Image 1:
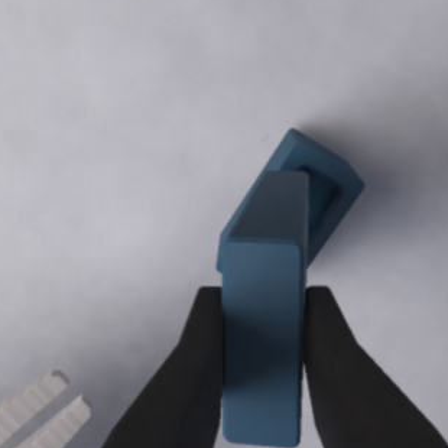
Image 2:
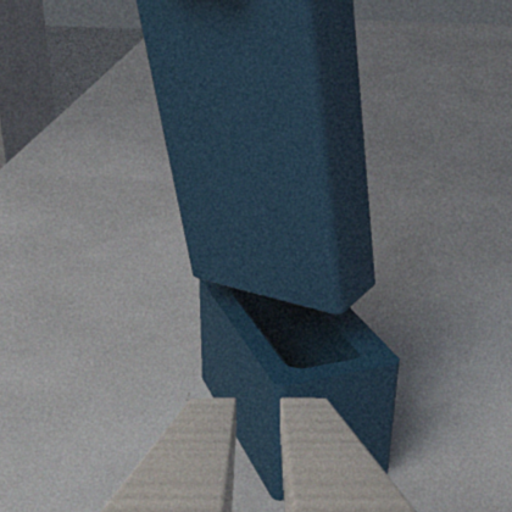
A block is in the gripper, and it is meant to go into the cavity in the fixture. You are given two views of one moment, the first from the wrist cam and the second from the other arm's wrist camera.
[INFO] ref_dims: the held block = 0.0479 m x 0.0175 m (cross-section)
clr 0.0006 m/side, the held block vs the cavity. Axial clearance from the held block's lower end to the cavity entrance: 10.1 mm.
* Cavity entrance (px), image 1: [289, 227]
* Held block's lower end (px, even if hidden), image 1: [284, 232]
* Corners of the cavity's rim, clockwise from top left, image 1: [303, 164], [343, 189], [275, 286], [236, 264]
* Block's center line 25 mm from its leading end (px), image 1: [280, 253]
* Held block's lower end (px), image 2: [281, 281]
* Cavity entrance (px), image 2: [291, 314]
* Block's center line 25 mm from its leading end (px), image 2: [267, 191]
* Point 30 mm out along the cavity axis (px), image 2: [294, 206]
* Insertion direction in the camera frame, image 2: [-0.01, 0.86, 0.51]
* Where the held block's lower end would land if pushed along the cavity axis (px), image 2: [280, 315]
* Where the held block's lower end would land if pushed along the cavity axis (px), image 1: [282, 223]

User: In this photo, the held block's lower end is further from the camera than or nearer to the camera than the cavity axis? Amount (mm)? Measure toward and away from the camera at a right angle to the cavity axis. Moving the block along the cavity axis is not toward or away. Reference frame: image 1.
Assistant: 2.2 mm nearer

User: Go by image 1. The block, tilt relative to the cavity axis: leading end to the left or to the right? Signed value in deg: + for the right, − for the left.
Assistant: +6

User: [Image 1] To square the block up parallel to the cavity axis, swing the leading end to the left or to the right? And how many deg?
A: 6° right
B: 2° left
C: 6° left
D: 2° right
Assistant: C

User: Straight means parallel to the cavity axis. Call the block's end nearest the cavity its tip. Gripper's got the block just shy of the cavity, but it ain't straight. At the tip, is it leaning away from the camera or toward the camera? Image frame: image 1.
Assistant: Away

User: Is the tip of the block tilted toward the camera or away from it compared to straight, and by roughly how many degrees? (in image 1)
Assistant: Away from the camera, 6°

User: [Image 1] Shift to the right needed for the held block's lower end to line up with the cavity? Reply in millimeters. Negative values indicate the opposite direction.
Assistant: +2.1

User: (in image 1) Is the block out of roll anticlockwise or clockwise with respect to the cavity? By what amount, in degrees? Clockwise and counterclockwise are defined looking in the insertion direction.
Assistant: 32° anticlockwise
